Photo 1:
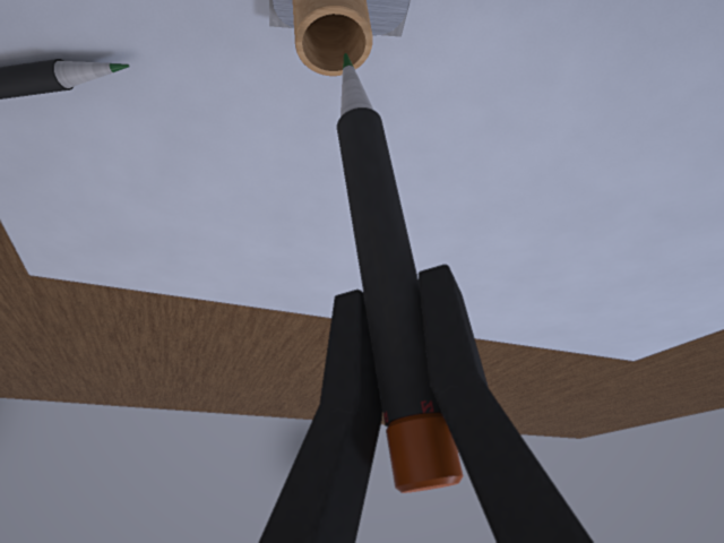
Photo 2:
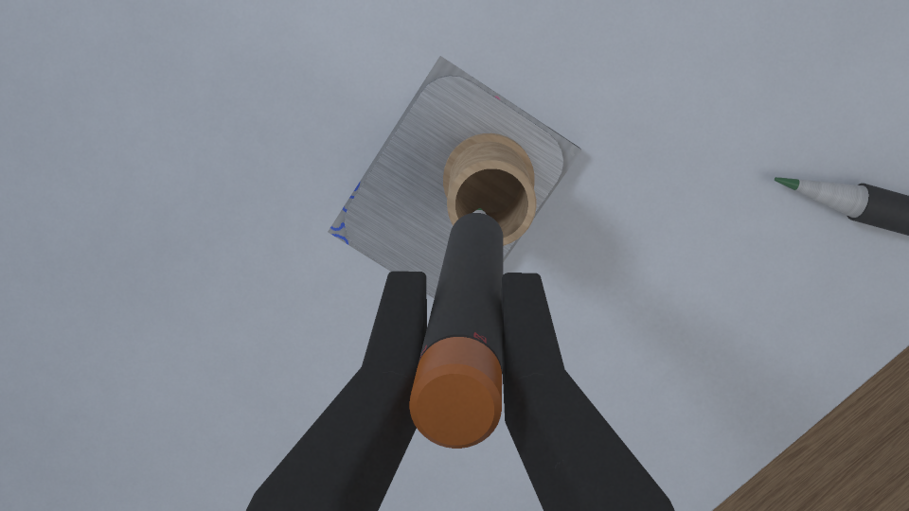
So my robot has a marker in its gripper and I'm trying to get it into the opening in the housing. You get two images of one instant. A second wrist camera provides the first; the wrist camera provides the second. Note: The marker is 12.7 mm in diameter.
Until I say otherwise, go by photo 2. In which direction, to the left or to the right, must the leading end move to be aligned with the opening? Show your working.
Leading end at (480, 210), opening at (491, 204)
Gap along the axis ≈ 7.2 mm
Pushed straight in, it lands at (479, 204)
Its miss has a component of 12.0 px to the left
Scale that way ≈ 3.65 px/mm
Offset = 12.0 / 3.65 = 3.3 mm
Answer: Right
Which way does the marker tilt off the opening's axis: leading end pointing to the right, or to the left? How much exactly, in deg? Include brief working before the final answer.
Leading end at (480, 210)
50 mm back along its center line: (473, 262)
If it were straight, that would be at (483, 263)
The difference has a component of 9.7 px to the left
At about 4.71 px/mm, that's 9.7 / 4.71 = 2.1 mm
Its tail end leans asin(2.1 / 50) = 2° that way, so its leading end points to the right
Answer: Right, 2°
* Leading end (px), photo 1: (345, 55)
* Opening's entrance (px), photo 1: (334, 44)
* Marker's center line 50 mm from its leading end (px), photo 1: (370, 182)
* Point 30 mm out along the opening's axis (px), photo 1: (342, 113)
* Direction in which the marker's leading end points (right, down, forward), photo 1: [-0.14, -0.87, 0.48]
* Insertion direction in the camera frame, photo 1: [-0.10, -0.88, 0.46]
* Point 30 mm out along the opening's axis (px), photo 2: (494, 231)
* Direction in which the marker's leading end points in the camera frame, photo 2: [0.06, -0.27, 0.96]
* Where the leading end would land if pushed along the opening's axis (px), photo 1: (343, 39)
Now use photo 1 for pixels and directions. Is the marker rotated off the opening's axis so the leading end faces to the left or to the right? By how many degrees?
Left, 2°
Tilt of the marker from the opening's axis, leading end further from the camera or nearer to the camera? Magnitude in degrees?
Further, 1°
